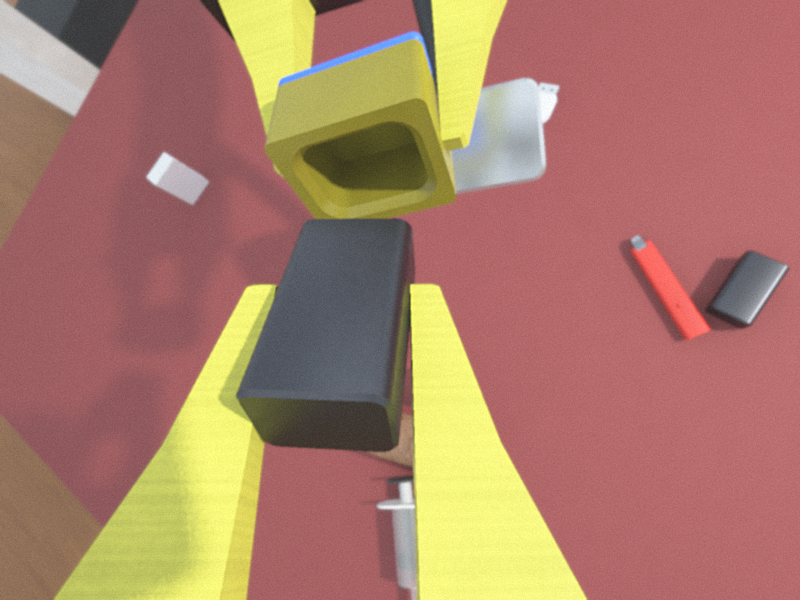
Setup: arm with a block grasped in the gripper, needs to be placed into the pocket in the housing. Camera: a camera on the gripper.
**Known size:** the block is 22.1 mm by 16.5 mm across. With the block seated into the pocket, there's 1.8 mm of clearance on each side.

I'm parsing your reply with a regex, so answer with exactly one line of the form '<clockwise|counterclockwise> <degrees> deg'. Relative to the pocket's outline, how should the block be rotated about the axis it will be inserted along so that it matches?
counterclockwise 14 deg
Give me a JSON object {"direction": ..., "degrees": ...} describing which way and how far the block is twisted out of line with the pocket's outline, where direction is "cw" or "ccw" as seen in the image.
{"direction": "cw", "degrees": 14}
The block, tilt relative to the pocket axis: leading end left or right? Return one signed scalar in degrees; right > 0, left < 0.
7
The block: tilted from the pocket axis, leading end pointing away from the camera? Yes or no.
yes
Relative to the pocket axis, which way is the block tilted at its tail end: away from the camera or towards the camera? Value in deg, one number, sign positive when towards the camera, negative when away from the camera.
12
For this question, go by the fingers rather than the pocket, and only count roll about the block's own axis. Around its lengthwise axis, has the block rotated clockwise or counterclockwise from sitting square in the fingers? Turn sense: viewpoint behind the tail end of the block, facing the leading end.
counterclockwise
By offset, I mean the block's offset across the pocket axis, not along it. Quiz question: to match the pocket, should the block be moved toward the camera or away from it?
Toward it
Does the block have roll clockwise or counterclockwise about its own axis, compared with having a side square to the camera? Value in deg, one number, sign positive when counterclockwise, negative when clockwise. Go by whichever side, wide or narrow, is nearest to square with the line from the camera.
18
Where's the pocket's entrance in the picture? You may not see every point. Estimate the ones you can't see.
(366,175)
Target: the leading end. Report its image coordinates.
(361,249)
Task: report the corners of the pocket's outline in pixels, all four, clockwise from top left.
(293,157), (406,124), (433,192), (334,216)
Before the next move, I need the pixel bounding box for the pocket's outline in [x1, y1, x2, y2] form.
[293, 124, 433, 216]
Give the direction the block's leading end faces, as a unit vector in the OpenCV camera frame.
[0.09, -0.73, 0.68]
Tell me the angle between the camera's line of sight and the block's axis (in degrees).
41
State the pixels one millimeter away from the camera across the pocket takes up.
3.3
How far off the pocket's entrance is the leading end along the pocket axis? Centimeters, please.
1.96 cm
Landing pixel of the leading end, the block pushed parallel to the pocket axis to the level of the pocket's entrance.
(363,180)
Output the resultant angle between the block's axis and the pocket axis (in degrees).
14
